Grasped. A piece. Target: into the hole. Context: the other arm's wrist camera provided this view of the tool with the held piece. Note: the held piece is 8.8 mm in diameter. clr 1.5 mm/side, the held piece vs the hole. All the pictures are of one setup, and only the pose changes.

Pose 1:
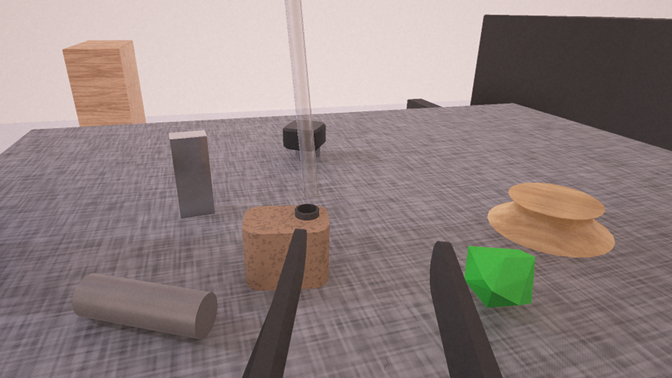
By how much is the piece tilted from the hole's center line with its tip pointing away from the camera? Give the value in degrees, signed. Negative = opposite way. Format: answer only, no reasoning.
-6
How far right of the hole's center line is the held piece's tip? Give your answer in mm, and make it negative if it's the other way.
3
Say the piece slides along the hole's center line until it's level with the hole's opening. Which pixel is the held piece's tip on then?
[311, 209]

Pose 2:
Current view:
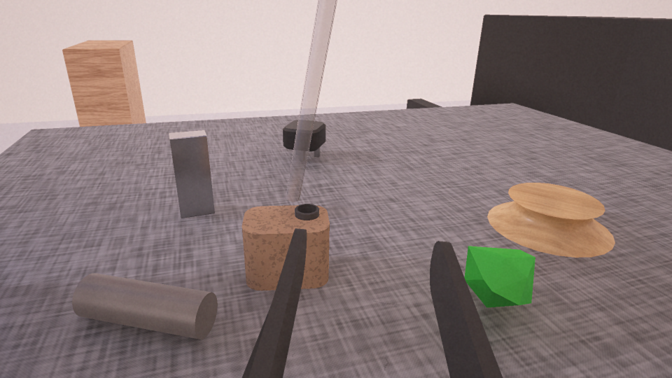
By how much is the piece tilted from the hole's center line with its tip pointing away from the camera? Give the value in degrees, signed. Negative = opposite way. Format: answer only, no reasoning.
14
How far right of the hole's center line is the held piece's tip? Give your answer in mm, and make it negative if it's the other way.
-9
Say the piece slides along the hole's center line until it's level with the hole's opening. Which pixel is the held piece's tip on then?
[292, 201]

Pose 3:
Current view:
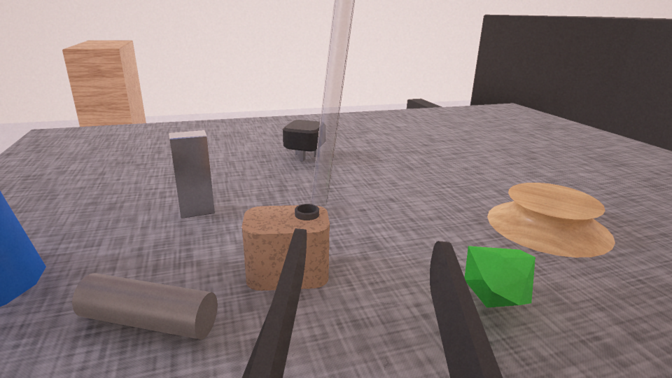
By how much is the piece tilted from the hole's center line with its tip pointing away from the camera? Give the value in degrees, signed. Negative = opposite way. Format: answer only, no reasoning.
3
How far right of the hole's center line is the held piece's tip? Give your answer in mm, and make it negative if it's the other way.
7
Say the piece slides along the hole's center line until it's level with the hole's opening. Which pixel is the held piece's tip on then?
[318, 231]

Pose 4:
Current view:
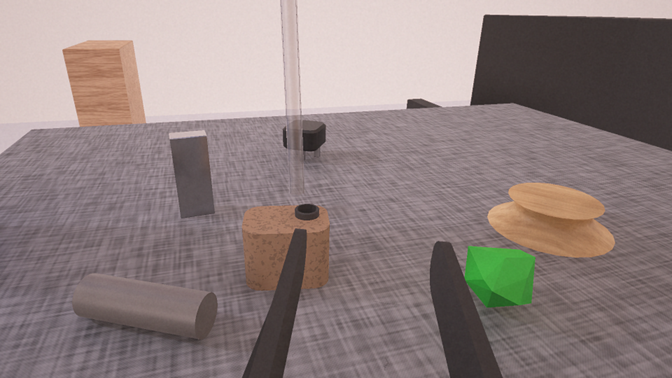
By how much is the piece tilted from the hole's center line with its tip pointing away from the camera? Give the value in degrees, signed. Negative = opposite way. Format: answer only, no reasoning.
-7
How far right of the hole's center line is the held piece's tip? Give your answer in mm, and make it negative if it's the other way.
-6
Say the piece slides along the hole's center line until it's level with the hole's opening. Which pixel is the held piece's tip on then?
[297, 212]

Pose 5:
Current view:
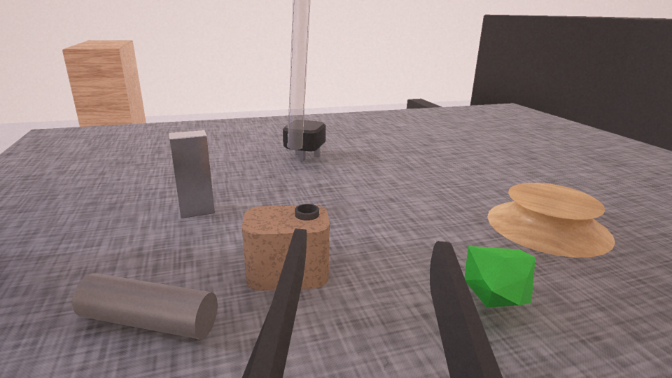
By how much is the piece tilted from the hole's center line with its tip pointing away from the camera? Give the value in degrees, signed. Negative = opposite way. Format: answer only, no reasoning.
4
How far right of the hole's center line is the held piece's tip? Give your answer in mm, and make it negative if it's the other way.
-7
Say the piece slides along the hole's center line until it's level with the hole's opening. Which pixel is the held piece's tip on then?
[295, 203]

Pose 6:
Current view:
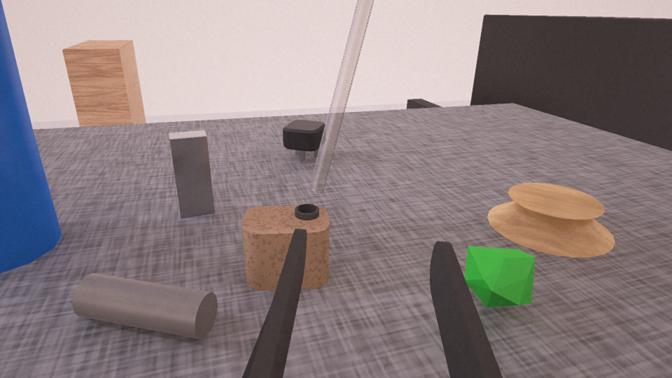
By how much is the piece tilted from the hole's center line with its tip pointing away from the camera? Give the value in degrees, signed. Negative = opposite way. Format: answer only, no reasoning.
-10
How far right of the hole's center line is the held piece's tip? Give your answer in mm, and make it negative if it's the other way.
5
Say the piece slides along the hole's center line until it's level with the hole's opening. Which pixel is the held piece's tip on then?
[316, 209]

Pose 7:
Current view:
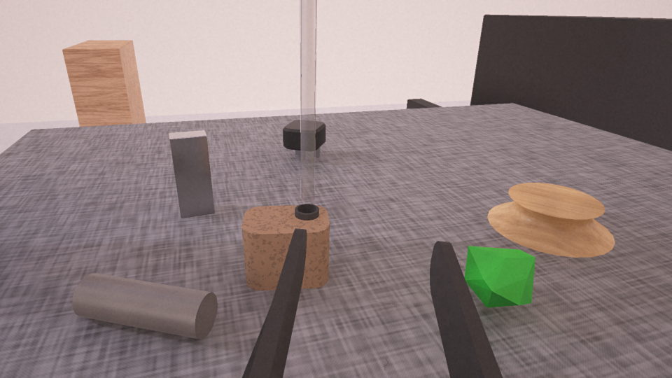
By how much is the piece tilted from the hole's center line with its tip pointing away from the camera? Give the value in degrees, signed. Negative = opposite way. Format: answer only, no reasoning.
3
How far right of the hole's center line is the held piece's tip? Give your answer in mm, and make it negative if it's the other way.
0
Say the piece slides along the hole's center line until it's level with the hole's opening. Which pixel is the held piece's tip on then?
[307, 199]

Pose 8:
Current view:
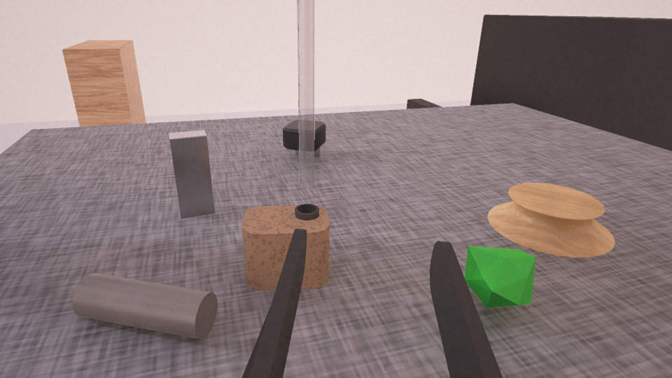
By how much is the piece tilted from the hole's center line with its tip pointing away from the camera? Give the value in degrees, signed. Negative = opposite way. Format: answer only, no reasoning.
0
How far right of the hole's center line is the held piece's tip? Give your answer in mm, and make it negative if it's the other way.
0
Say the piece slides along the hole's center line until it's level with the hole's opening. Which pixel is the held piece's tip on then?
[307, 208]
